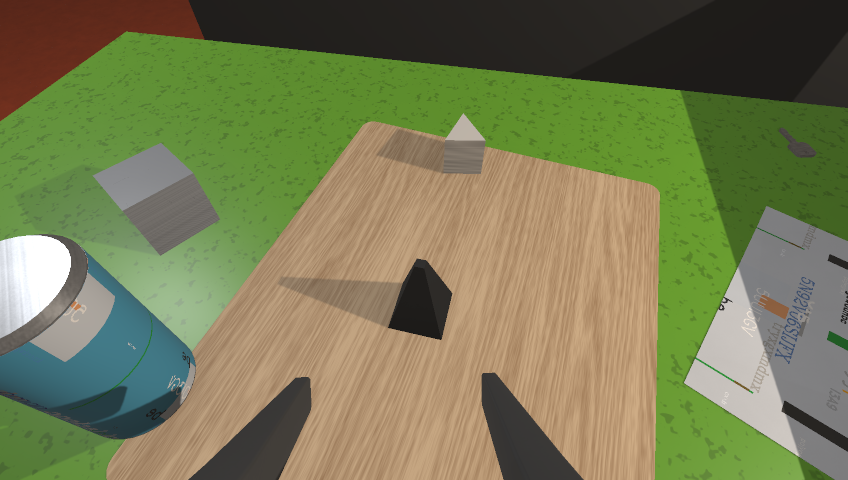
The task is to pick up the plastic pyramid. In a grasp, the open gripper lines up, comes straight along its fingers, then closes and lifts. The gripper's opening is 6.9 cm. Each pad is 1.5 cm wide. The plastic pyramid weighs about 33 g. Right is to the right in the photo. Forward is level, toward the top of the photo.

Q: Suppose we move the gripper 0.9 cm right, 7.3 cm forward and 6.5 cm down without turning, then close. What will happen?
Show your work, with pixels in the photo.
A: Open fingertips: [367, 310] and [475, 308]
Their height above the table: 3.8 cm
Way in: clear.
Between the pads: nothing. They close 0.6 cm short of it.
Answer: The fingers miss it, and close on air.
